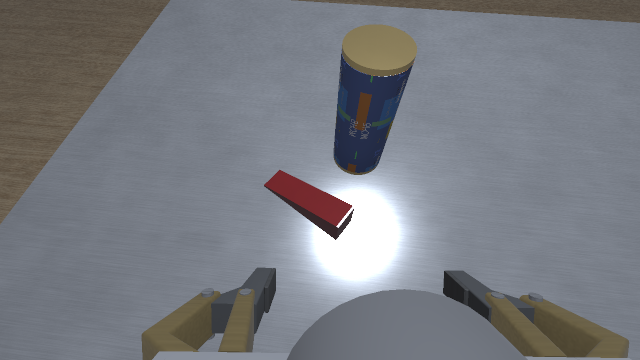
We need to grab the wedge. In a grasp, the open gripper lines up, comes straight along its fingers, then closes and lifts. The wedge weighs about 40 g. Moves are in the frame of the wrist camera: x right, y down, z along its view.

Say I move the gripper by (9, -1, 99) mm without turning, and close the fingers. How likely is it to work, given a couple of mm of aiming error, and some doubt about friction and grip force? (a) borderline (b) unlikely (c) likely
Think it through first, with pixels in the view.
Open fingertips: (304, 236) and (401, 237)
Their height above the table: 20 mm
Way in: clear.
The fingers overlap it by 3 mm from their tips.
They only catch its edge, so the first finger pushes it aside.
Answer: b
